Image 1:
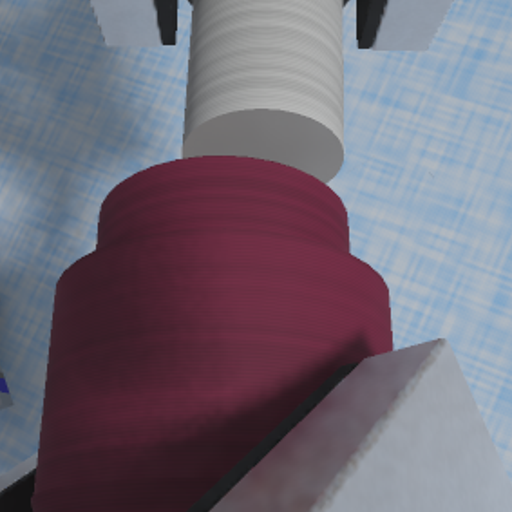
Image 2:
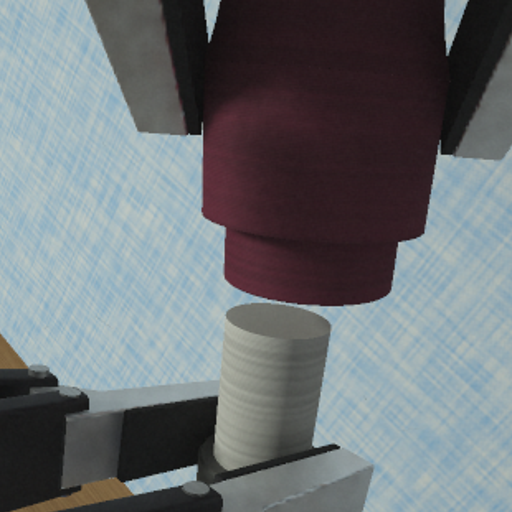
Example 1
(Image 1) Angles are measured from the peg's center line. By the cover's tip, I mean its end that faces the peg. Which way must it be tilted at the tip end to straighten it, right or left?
right
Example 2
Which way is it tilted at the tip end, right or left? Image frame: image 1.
left
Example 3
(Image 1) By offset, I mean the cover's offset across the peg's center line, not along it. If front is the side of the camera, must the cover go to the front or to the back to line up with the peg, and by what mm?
To the front, 1.8 mm.
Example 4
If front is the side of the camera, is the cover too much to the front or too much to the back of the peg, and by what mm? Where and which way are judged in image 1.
Too much to the back, 1.8 mm.
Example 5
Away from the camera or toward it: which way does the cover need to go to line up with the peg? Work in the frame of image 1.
toward
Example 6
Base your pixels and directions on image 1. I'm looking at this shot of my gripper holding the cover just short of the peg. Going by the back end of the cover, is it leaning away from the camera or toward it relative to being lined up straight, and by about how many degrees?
Toward the camera, 2°
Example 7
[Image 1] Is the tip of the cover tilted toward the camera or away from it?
away
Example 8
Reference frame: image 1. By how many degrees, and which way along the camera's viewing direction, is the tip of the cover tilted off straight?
2° away from the camera
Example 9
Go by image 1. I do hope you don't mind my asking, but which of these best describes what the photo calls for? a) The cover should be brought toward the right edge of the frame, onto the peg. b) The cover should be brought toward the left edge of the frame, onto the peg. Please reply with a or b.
a
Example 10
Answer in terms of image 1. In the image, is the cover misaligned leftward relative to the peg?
Yes
